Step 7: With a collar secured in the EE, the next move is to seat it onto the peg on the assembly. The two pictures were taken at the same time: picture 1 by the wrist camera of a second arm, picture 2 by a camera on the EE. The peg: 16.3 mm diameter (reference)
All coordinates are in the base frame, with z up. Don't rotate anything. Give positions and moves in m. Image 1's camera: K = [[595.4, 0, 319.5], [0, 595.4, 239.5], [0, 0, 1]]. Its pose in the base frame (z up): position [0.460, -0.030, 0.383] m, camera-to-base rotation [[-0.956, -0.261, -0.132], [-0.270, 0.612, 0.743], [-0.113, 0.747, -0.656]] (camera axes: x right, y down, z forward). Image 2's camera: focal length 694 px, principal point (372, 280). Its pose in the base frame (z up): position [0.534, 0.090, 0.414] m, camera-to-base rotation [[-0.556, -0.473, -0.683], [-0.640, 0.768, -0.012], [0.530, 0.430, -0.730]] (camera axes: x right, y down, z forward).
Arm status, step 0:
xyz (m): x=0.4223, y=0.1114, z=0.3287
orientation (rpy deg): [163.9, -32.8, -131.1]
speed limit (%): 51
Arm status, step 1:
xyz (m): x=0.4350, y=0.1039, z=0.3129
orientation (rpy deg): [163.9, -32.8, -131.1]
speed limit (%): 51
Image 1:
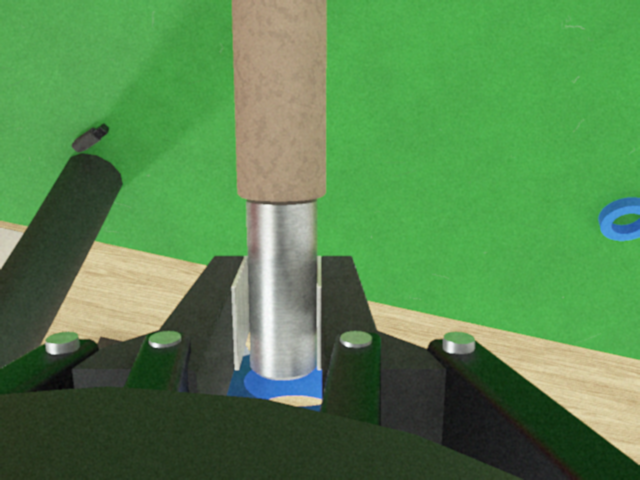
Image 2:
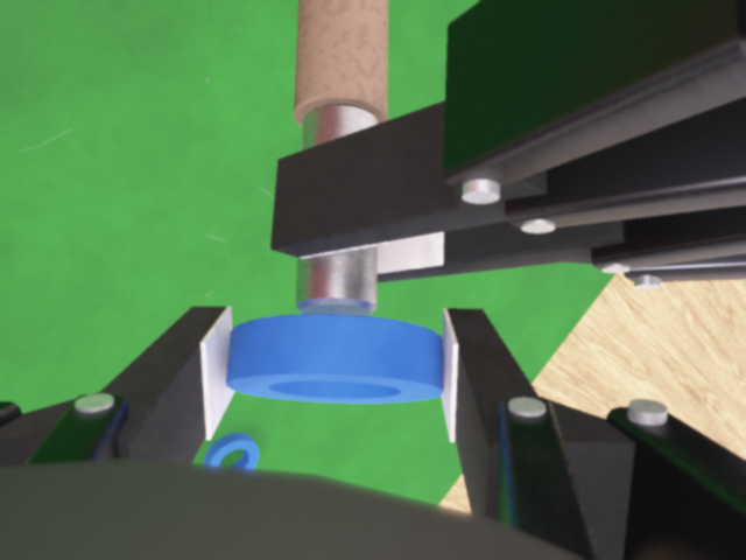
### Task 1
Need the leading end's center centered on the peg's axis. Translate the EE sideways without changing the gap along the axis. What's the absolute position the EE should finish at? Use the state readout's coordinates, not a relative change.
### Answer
x=0.4381, y=0.1033, z=0.3151

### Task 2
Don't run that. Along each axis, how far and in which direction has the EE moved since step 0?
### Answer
x=0.0127, y=-0.0075, z=-0.0158
